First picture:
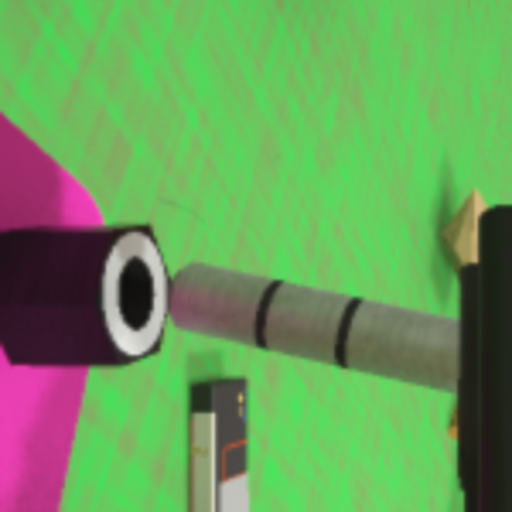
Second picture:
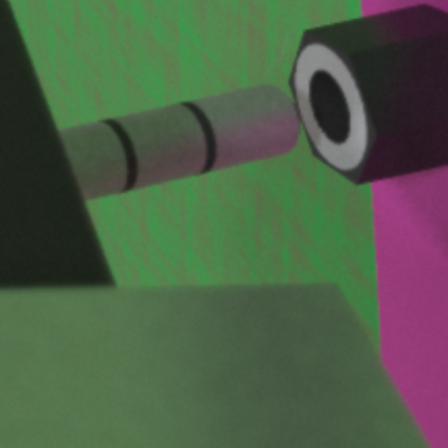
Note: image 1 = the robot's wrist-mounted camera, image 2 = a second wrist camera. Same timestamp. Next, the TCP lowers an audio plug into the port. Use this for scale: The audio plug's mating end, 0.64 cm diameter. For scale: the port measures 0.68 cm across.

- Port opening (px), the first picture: [136, 293]
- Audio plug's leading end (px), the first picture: [178, 293]
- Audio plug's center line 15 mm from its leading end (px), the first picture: [332, 328]
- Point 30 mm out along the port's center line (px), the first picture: [455, 293]
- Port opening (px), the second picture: [329, 106]
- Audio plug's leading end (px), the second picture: [283, 117]
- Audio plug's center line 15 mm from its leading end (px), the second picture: [131, 151]
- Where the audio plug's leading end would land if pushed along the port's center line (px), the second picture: [329, 106]
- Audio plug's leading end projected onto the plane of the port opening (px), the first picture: [136, 293]
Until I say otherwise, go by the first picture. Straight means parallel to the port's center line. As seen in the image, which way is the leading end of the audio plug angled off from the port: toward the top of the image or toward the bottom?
top
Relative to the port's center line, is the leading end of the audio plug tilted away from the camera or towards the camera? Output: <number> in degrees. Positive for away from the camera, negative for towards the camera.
0
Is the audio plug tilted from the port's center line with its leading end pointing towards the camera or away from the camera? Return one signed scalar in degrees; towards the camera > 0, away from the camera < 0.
0
